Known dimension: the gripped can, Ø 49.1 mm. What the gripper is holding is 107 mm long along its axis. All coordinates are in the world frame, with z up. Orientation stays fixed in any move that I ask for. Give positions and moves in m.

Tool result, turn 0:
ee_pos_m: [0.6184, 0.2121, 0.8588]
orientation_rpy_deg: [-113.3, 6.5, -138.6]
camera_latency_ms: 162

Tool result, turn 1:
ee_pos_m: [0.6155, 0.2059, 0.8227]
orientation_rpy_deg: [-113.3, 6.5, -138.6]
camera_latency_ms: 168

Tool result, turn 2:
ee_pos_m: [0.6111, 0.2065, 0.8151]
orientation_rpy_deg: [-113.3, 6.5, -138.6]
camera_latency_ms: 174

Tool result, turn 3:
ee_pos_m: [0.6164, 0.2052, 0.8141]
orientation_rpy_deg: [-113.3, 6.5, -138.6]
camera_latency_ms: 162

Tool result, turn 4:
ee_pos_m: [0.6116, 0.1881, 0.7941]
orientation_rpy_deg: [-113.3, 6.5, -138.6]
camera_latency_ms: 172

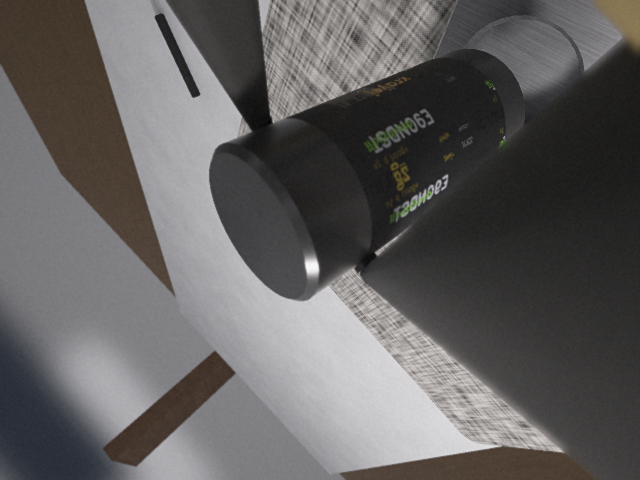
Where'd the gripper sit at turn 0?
[0.6184, 0.2121, 0.8588]
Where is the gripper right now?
[0.6116, 0.1881, 0.7941]
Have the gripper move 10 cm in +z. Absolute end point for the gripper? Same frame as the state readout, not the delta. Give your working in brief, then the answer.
Now at [0.6116, 0.1881, 0.7941]
Move by [0.0000, 0.0000, 0.1000]
x: 0.6116 + 0.0000 = 0.6116
y: 0.1881 + 0.0000 = 0.1881
z: 0.7941 + 0.1000 = 0.8941
Answer: [0.6116, 0.1881, 0.8941]
